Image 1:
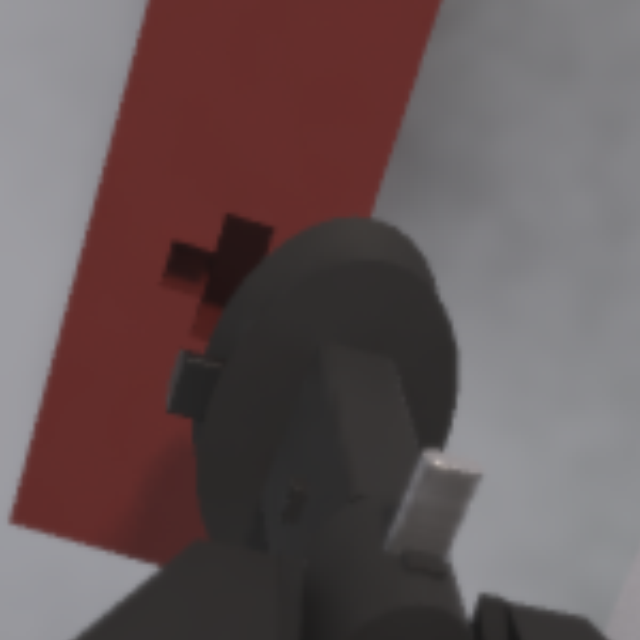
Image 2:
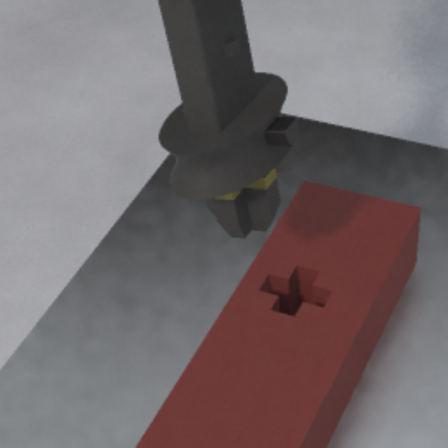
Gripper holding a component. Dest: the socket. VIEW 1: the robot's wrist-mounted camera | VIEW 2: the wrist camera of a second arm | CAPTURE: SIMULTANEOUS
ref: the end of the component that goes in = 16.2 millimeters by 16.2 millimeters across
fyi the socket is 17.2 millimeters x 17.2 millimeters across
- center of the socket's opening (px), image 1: (231, 282)
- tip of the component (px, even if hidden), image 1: (300, 307)
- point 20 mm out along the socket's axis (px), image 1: (215, 333)
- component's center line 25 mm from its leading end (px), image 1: (323, 417)
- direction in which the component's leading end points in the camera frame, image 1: [-0.15, -0.49, 0.86]
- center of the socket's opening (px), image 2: (295, 290)
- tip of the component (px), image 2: (248, 225)
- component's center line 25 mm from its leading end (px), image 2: (227, 124)
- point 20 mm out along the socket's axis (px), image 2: (294, 227)
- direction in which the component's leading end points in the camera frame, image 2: [0.16, 0.75, 0.64]
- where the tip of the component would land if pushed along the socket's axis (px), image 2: (253, 301)
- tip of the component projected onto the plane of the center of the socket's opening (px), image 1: (310, 250)
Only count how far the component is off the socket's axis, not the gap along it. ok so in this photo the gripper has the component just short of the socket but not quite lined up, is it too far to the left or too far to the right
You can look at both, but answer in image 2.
too far to the left
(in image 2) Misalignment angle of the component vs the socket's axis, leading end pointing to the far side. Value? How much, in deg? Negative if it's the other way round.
-10
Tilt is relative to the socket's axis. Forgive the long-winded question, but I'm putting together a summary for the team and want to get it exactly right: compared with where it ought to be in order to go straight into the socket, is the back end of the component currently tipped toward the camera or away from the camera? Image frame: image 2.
Away
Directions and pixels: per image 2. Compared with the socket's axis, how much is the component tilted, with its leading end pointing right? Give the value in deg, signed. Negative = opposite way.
7
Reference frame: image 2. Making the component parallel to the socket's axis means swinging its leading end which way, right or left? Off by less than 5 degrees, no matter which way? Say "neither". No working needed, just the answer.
left
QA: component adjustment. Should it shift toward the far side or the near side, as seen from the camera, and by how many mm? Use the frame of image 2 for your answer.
Far side, 3.1 mm
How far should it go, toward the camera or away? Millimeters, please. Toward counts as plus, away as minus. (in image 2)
-3.1 mm
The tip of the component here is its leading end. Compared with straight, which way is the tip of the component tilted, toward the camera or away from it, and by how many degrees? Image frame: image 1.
Toward the camera, 6°
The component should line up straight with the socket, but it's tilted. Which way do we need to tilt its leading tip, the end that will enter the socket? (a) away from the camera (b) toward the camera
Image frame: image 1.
a
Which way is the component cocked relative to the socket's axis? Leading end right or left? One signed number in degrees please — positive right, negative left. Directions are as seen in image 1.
-10
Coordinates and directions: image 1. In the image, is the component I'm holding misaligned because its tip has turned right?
No
